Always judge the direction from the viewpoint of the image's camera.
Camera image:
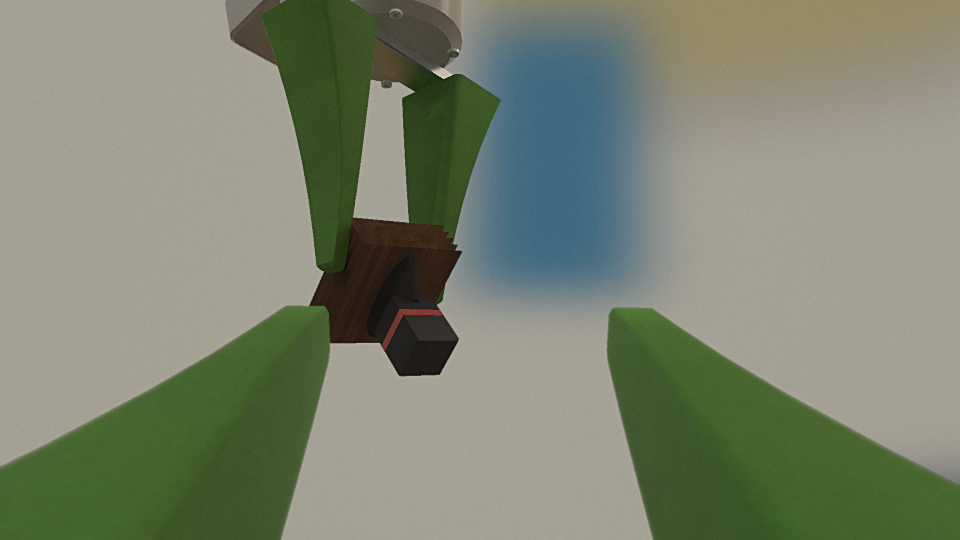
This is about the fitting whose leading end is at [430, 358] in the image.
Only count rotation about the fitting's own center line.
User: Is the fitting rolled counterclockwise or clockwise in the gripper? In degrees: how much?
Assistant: counterclockwise, 16°
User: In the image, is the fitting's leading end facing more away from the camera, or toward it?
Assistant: toward
